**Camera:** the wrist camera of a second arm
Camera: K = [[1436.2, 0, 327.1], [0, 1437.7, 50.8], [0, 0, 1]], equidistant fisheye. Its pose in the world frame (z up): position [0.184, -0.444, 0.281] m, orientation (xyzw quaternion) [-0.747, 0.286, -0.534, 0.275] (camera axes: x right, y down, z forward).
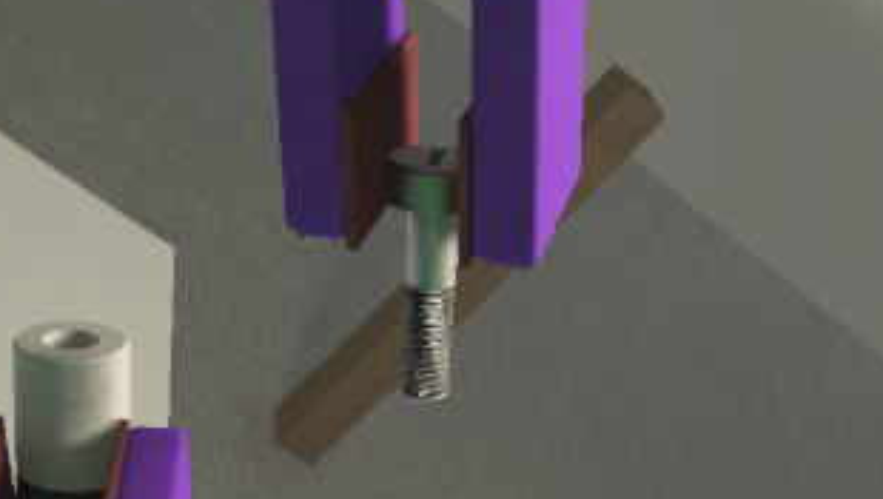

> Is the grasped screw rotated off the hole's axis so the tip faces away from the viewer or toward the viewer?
Away
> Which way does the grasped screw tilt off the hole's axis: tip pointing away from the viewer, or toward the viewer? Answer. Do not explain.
Away
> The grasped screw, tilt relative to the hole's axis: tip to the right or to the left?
Right
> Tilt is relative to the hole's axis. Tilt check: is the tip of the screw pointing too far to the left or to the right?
right
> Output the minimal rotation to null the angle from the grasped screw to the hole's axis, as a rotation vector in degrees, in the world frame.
[0, 3, -2]
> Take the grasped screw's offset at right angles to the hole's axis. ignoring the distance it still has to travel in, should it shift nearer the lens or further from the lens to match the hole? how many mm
further from the lens, 12.6 mm
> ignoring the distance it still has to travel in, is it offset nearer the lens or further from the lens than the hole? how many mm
nearer the lens, 12.6 mm
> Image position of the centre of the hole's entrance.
(71, 339)
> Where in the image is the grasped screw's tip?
(423, 391)
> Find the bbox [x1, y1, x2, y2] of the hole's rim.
[42, 329, 99, 349]
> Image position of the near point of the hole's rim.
(67, 349)
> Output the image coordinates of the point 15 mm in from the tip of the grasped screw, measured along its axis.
(431, 248)
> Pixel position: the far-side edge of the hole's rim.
(74, 329)
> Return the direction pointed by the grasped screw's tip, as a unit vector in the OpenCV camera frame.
[-0.03, 0.98, 0.21]
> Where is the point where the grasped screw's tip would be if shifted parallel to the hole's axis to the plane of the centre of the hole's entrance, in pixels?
(423, 398)
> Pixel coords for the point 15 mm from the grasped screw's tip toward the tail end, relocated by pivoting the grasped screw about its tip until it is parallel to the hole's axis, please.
(434, 245)
